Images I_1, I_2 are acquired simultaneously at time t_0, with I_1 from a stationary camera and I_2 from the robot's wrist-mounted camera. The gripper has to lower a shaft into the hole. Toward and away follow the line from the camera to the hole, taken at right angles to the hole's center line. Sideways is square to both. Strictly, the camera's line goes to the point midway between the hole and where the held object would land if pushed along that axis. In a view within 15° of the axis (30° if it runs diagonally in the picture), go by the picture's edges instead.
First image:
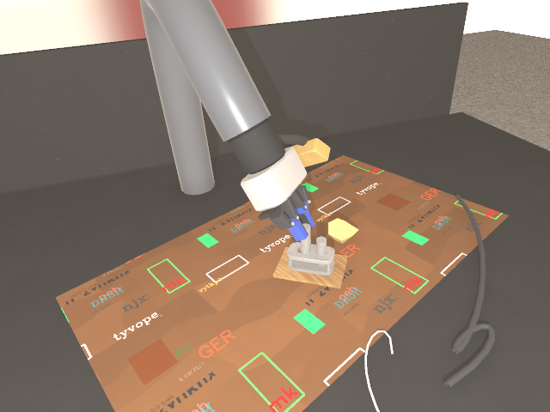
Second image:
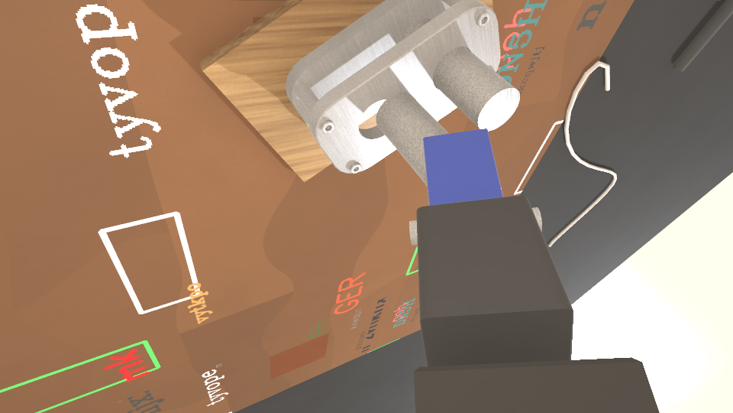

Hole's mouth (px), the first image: (302, 249)
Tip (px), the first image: (305, 250)
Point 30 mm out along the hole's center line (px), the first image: (301, 233)
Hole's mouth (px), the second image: (379, 119)
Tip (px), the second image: (395, 112)
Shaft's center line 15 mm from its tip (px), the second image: (420, 140)
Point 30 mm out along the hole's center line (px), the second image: (430, 181)
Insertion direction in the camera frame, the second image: [-0.46, -0.69, 0.56]
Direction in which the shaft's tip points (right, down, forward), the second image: [-0.47, -0.69, 0.55]
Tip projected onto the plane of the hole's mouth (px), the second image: (395, 111)
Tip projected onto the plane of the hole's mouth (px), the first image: (305, 250)
